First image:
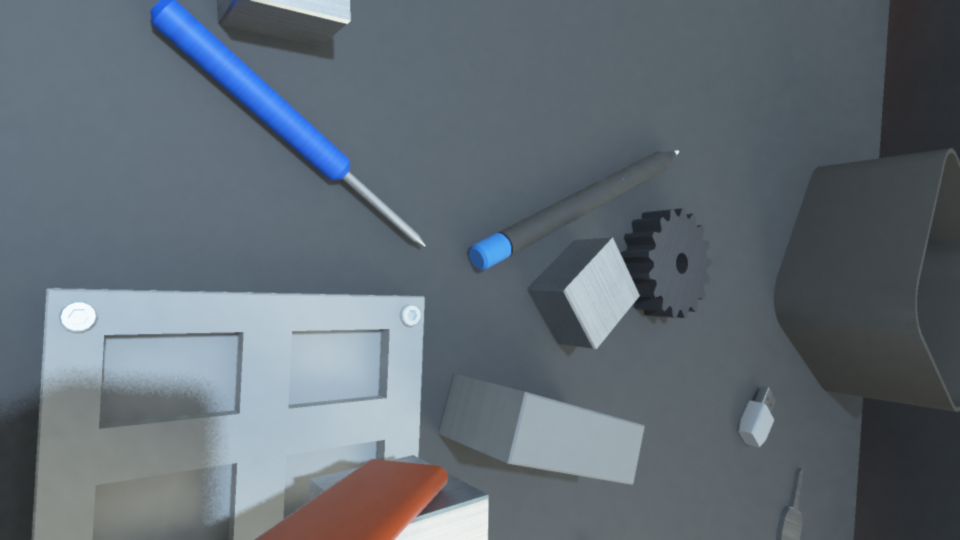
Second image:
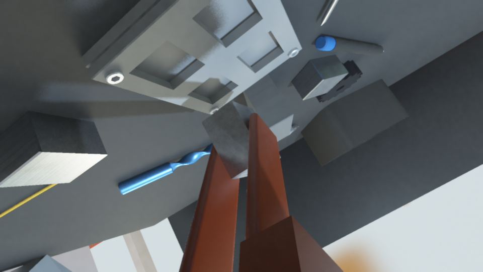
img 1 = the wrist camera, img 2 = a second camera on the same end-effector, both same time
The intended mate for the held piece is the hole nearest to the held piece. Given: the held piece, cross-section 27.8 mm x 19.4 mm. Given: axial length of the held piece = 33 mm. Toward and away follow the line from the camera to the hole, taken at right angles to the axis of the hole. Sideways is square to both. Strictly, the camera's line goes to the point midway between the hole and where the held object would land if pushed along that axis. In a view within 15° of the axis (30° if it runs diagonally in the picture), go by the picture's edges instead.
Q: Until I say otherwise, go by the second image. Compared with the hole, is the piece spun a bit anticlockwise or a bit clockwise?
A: anticlockwise

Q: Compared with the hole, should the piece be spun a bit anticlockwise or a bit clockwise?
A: clockwise
